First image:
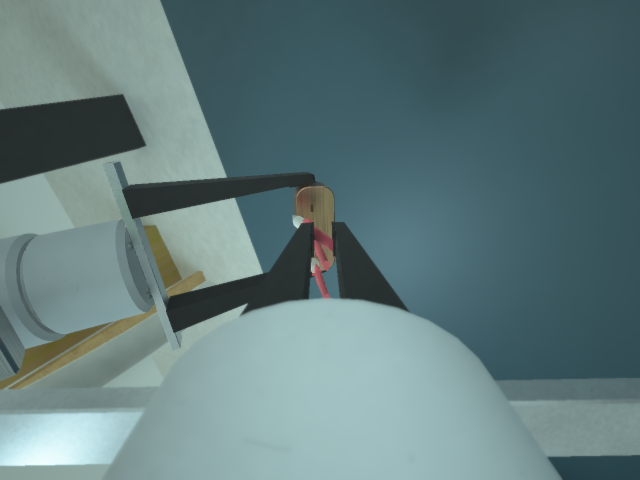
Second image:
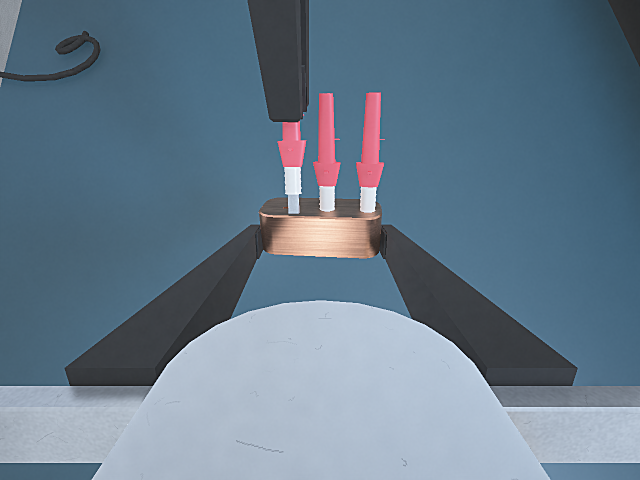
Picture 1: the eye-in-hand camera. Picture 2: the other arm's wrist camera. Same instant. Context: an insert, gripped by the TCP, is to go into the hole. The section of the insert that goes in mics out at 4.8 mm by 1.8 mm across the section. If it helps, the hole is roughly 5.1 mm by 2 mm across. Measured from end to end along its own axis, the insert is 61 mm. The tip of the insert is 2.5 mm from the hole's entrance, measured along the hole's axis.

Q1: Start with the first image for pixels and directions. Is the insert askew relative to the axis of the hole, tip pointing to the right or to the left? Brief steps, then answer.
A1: Tip at (293, 218)
50 mm back along its center line: (322, 238)
If it were straight, that would be at (301, 242)
The difference has a component of 21.6 px to the right
At about 1.92 px/mm, that's 21.6 / 1.92 = 11.3 mm
Its rear end leans asin(11.3 / 50) = 13° that way, so its tip points to the left
Answer: left
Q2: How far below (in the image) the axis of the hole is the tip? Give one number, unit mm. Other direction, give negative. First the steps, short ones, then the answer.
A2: Tip at (293, 218), hole at (312, 208)
Gap along the axis ≈ 2.5 mm
Pushed straight in, it lands at (293, 217)
Its miss has a component of 8.7 px toward the bottom of the picture
Scale that way ≈ 1.46 px/mm
Offset = 8.7 / 1.46 = 6.0 mm
Answer: 6.0
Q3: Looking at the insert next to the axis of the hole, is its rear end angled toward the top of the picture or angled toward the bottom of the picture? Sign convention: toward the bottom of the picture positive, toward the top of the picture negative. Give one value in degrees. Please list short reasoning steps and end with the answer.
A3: Tip at (293, 218)
50 mm back along its center line: (322, 238)
If it were straight, that would be at (301, 242)
The difference has a component of 2.1 px toward the top of the picture
At about 1.83 px/mm, that's 2.1 / 1.83 = 1.1 mm
Its rear end leans asin(1.1 / 50) = 1° that way, so its tip points toward the bottom of the picture
Answer: -1
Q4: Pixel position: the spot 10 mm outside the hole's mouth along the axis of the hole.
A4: (314, 211)
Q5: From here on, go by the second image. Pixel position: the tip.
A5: (293, 213)
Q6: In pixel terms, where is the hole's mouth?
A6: (288, 207)
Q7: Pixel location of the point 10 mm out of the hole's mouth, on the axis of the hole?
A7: (286, 188)
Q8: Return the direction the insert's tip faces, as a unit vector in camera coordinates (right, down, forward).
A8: [0.01, 0.97, 0.25]
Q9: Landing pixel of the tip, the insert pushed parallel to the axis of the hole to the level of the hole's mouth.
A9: (294, 218)
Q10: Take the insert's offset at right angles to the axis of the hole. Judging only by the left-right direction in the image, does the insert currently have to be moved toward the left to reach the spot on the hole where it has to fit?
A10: Yes
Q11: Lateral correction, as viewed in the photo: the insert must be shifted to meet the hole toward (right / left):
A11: Left
